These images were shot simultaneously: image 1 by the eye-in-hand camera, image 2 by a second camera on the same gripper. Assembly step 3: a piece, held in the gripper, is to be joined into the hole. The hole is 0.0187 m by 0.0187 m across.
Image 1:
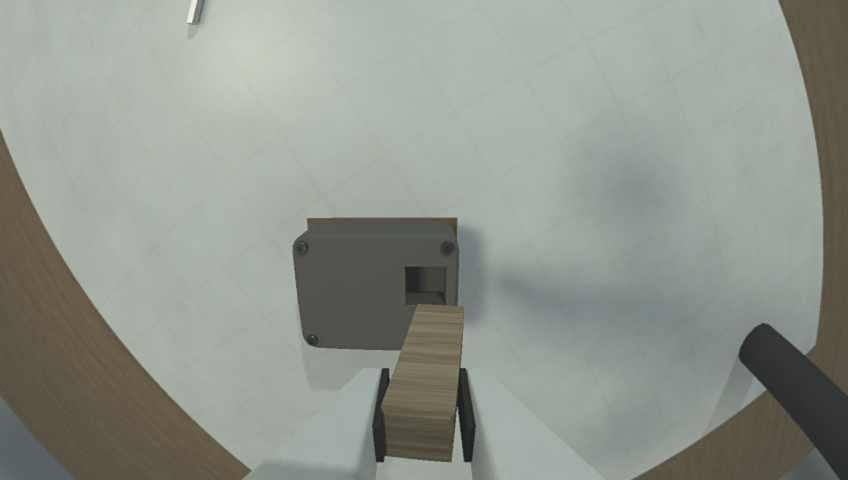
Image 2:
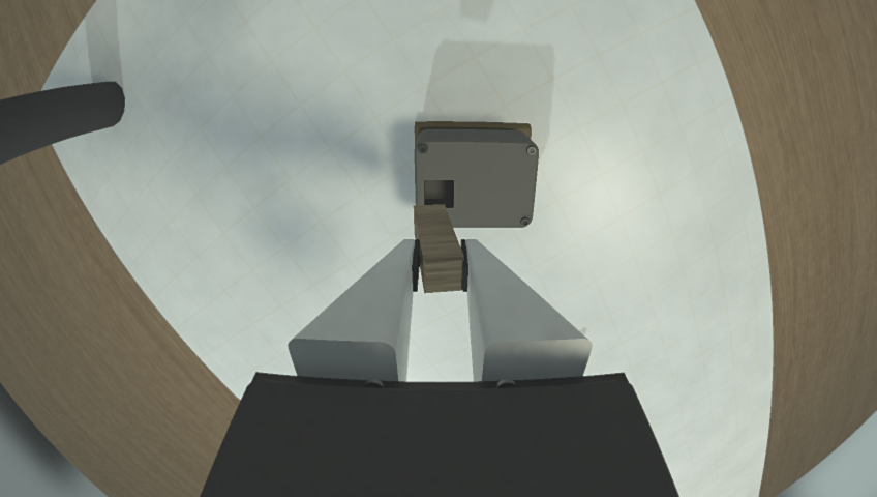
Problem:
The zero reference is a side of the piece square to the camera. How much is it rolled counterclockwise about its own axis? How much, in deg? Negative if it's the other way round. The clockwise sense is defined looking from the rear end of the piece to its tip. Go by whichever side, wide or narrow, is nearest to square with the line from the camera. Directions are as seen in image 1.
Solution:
+9
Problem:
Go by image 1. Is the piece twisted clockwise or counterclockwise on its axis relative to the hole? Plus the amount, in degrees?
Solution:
0°
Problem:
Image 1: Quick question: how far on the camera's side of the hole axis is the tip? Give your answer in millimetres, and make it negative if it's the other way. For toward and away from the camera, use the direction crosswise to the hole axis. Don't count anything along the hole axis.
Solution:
-0.6
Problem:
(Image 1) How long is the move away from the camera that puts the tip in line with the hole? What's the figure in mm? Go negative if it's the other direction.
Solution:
-0.6
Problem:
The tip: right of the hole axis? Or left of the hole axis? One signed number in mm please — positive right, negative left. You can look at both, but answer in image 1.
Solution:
+5.3
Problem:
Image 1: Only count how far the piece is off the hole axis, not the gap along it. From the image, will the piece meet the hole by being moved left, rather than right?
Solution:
Yes
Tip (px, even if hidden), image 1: [440, 324]
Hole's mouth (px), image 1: [425, 286]
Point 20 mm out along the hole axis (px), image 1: [425, 304]
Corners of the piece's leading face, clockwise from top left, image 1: [420, 305], [461, 307], [460, 342], [421, 340]
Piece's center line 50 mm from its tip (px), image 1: [422, 415]
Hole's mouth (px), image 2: [438, 194]
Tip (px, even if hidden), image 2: [428, 218]
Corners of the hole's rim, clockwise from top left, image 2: [423, 180], [454, 180], [453, 208], [424, 208]
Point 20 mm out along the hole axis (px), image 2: [438, 206]
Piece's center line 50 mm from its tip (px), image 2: [441, 265]
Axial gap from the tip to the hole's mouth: 37.5 mm
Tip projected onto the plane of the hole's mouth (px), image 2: [430, 193]
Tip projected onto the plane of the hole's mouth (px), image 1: [437, 286]
